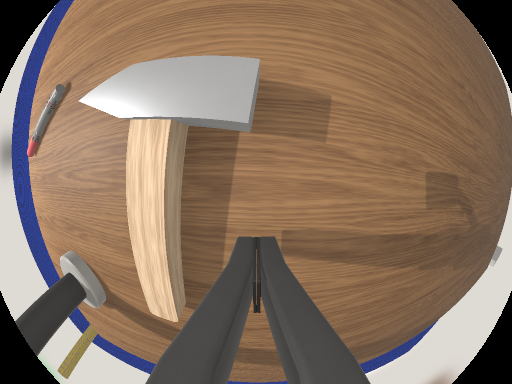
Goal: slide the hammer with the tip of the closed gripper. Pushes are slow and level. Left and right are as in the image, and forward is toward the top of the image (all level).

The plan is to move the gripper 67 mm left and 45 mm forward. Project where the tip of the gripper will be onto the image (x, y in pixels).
(141, 174)

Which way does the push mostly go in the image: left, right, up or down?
left

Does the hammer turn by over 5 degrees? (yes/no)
yes

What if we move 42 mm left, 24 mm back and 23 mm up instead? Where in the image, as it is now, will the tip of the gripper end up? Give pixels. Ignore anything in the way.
(182, 303)

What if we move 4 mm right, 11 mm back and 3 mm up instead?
(263, 269)

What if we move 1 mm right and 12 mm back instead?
(258, 268)
